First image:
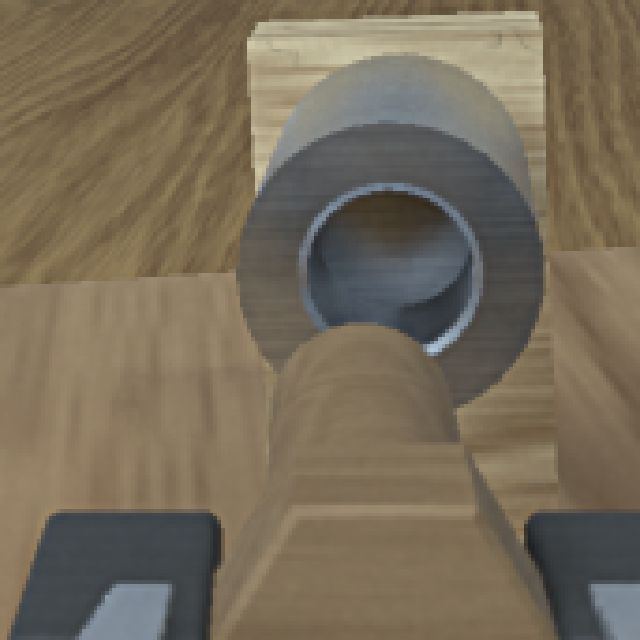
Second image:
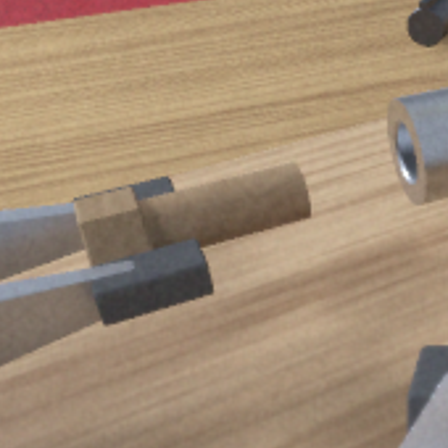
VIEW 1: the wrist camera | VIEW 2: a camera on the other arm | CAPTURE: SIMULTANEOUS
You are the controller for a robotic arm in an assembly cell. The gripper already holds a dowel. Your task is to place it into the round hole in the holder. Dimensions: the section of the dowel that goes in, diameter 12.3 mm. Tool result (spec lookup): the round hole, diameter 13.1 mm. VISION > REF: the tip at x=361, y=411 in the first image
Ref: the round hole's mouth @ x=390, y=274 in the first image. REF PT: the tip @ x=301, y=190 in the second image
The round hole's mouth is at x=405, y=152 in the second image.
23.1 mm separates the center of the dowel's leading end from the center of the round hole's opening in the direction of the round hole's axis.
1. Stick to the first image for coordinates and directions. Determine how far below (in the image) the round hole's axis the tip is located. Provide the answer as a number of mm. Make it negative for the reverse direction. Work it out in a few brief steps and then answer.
Tip at x=361, y=411, round hole at x=390, y=274
Gap along the axis ≈ 23.1 mm
Pushed straight in, it lands at x=372, y=322
Its miss has a component of 49.0 px toward the bottom of the picture
Scale that way ≈ 12.54 px/mm
Offset = 49.0 / 12.54 = 3.9 mm
=> 3.9
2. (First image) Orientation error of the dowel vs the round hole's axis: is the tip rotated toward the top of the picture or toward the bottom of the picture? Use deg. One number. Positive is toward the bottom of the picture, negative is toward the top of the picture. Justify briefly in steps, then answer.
Tip at x=361, y=411
30 mm back along its center line: x=376, y=574
If it were straight, that would be at x=340, y=576
The difference has a component of 3.1 px toward the top of the picture
At about 17.48 px/mm, that's 3.1 / 17.48 = 0.2 mm
Its rear end leans asin(0.2 / 30) = 0° that way
=> 0
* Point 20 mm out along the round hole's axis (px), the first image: x=382, y=343
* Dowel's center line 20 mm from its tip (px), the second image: x=204, y=215
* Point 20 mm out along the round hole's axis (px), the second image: x=315, y=173
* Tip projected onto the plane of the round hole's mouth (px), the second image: x=404, y=165
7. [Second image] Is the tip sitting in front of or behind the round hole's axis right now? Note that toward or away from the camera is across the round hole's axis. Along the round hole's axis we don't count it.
Behind
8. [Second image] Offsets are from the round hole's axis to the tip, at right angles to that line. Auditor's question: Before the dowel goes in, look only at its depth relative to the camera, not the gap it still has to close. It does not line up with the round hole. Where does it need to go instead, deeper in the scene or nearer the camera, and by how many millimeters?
Nearer the camera, 3.1 mm
